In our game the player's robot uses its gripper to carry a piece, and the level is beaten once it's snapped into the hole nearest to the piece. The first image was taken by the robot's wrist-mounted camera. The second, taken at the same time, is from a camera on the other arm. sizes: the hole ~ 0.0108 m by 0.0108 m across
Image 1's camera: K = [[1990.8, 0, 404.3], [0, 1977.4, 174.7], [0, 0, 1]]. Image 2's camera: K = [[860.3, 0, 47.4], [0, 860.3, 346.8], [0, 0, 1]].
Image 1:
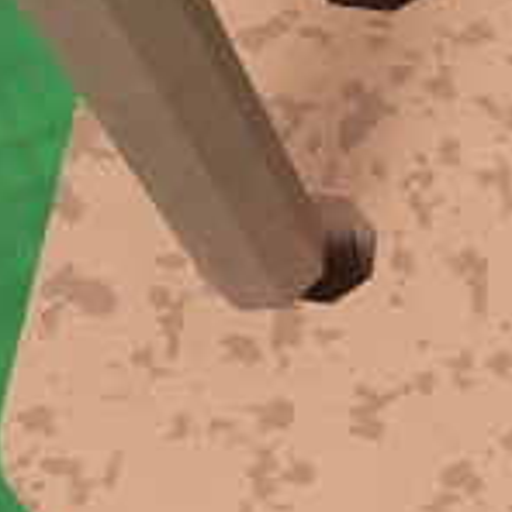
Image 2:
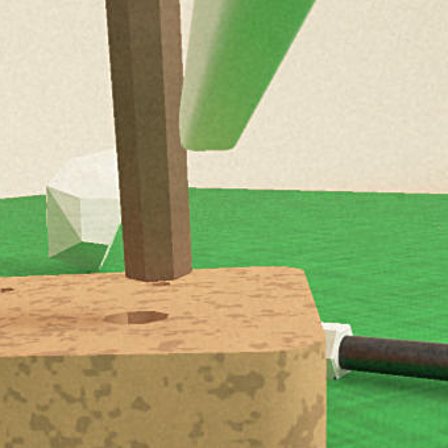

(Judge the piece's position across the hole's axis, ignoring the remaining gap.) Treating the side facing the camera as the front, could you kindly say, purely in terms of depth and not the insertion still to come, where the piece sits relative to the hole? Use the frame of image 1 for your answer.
In front of it
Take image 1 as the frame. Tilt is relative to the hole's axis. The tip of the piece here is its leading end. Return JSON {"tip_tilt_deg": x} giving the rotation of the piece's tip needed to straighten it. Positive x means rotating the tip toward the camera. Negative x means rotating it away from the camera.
{"tip_tilt_deg": -3}
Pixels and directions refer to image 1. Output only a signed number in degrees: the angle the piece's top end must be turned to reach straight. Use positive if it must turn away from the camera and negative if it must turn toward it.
-3
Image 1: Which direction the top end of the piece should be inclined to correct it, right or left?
It should be inclined to the right.
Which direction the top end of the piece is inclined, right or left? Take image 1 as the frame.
It is inclined to the left.
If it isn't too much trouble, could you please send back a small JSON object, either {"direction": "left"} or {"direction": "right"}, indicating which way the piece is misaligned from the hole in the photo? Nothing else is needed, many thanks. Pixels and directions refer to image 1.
{"direction": "left"}
